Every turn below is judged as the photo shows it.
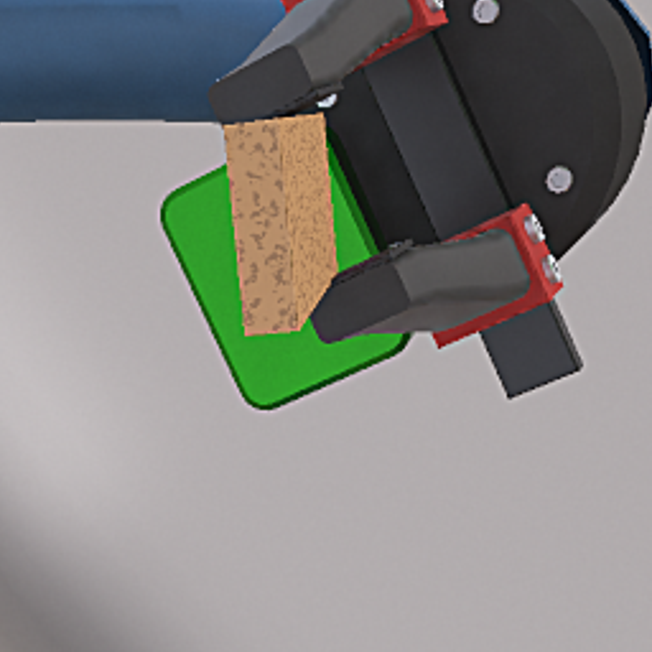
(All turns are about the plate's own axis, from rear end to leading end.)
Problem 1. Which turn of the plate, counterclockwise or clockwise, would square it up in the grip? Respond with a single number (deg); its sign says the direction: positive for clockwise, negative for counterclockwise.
-19

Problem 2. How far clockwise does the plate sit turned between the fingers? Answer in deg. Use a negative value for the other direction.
19
